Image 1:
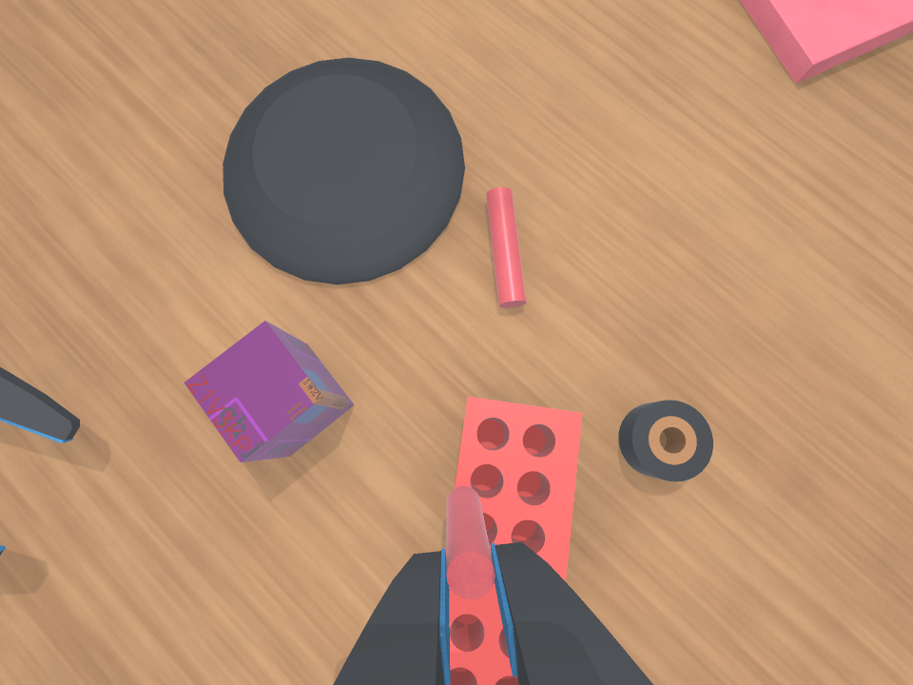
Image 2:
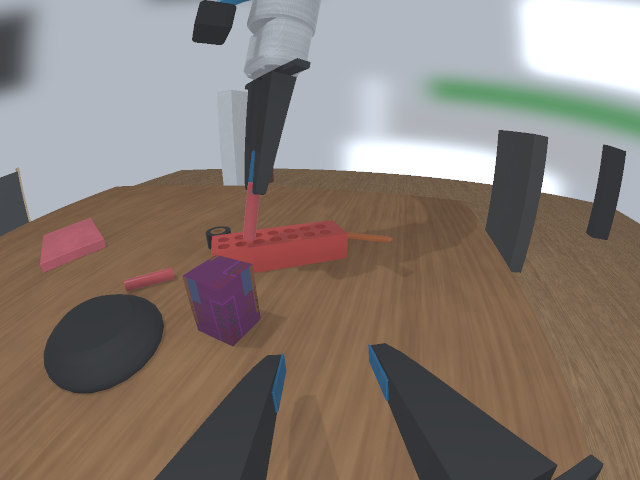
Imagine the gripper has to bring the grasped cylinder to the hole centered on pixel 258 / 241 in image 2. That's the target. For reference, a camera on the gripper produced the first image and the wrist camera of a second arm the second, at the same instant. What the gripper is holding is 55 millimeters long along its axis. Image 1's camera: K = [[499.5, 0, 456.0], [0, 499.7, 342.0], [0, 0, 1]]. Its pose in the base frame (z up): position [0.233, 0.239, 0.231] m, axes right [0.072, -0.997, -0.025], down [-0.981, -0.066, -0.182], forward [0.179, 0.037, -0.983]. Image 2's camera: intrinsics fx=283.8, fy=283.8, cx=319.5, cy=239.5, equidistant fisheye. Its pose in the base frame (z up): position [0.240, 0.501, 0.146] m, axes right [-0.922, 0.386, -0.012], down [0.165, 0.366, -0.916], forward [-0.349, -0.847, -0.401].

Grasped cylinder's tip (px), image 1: (463, 502)
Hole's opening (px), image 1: (480, 529)
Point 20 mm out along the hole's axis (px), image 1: (481, 540)
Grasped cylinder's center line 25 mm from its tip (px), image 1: (466, 529)
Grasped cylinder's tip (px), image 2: (249, 238)
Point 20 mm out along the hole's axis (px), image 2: (256, 223)
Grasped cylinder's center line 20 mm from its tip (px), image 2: (250, 219)
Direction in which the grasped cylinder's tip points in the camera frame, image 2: [-0.15, 0.95, 0.27]
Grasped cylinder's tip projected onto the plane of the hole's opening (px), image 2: (250, 245)
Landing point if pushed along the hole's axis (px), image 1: (463, 500)
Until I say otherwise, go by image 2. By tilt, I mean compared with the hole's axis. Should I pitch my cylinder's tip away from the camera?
Yes.
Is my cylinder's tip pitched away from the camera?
No.
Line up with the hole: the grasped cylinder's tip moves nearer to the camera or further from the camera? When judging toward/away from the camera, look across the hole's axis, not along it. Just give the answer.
Further
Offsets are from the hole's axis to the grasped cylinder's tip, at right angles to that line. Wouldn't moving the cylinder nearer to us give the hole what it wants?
No
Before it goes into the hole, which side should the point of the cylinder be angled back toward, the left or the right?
It should be angled back toward the right.
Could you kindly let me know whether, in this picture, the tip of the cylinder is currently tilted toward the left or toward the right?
The tip is tilted toward the left.
